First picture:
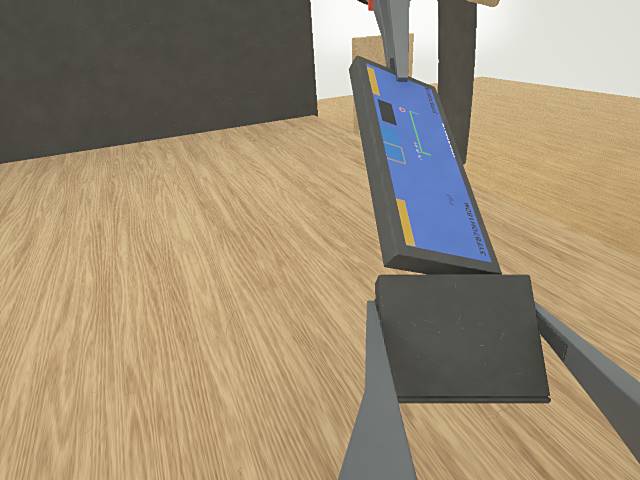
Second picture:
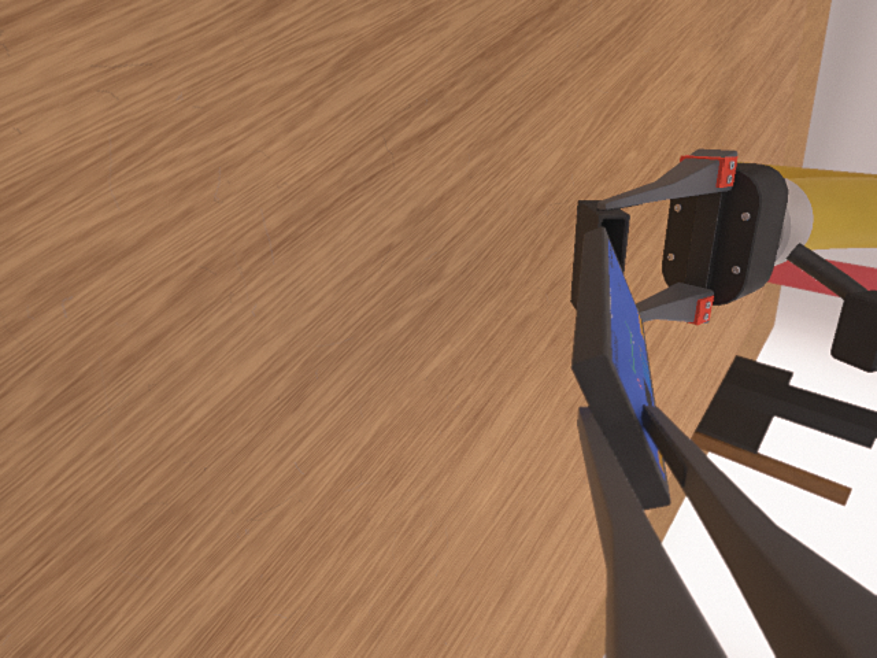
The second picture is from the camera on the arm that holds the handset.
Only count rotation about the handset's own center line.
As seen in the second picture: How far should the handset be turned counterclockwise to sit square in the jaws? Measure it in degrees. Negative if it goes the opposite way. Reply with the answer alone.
-27
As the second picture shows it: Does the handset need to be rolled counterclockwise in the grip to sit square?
No
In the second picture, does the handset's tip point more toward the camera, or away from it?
Away
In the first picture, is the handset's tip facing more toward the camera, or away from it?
Toward
